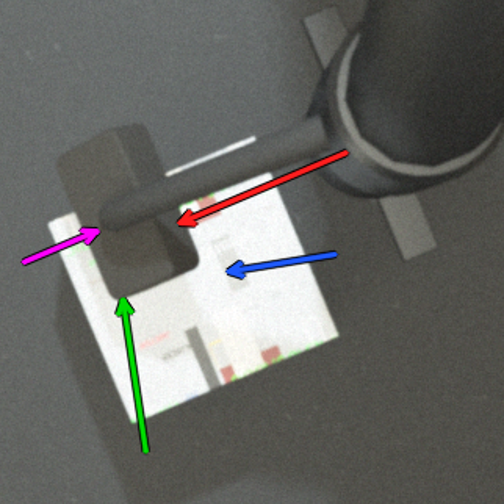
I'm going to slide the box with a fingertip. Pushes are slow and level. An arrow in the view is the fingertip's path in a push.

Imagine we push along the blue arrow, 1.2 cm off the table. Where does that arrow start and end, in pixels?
From [334, 254] to [229, 271]

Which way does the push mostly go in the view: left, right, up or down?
left

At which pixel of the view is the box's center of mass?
[193, 279]

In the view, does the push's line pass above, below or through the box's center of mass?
Through it

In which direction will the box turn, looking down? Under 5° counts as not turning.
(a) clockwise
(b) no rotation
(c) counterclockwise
b
